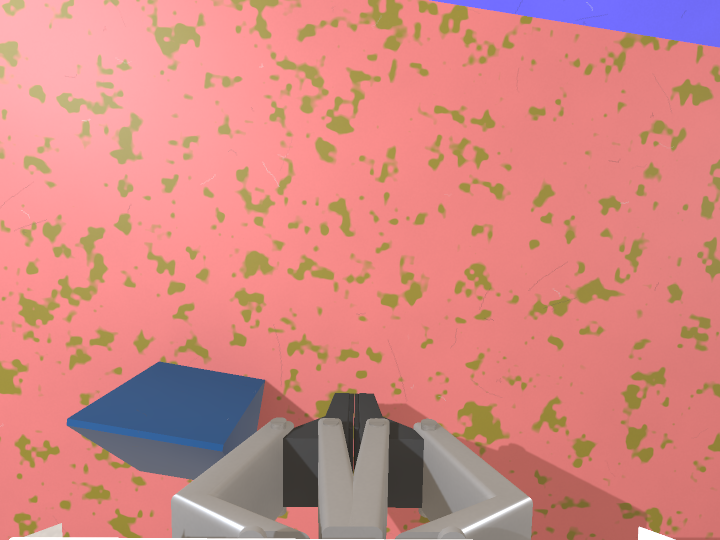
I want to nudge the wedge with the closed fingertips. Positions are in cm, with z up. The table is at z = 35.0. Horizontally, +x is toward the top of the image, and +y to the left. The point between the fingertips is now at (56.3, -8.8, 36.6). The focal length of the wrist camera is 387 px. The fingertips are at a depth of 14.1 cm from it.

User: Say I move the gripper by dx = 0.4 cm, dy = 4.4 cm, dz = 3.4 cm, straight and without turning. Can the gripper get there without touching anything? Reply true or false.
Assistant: false

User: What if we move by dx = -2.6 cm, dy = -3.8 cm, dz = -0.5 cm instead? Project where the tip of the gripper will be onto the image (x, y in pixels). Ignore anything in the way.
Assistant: (452, 477)
